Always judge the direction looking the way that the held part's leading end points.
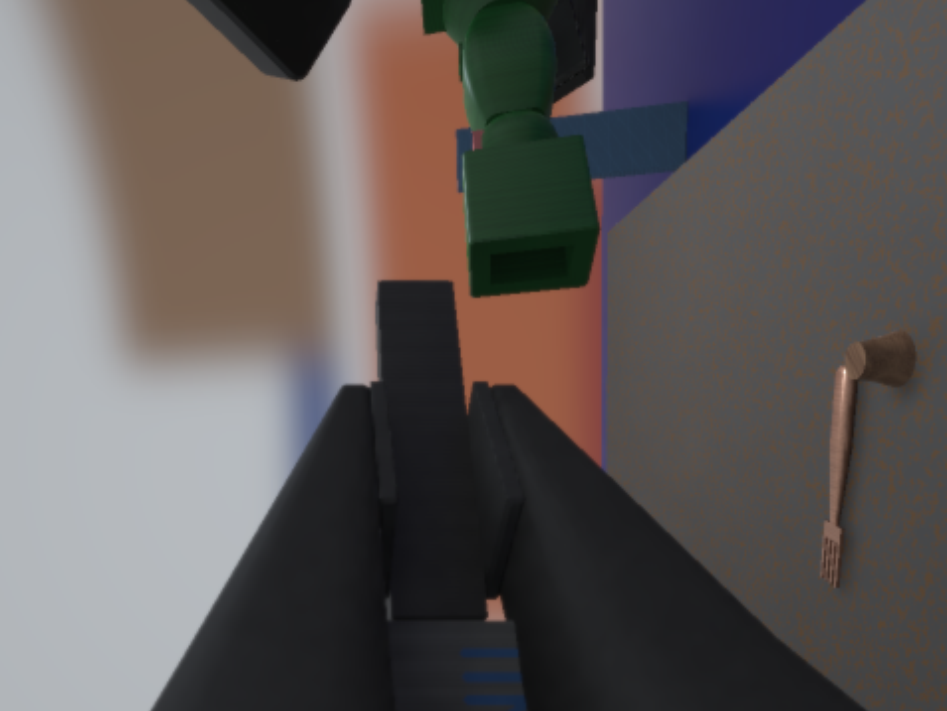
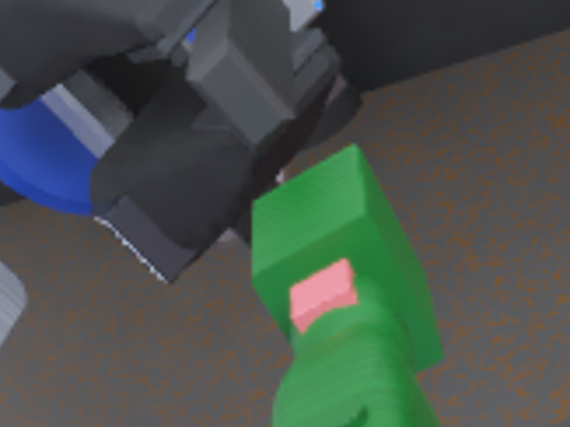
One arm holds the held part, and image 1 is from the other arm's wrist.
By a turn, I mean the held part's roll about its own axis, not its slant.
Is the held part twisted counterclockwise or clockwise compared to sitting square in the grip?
counterclockwise
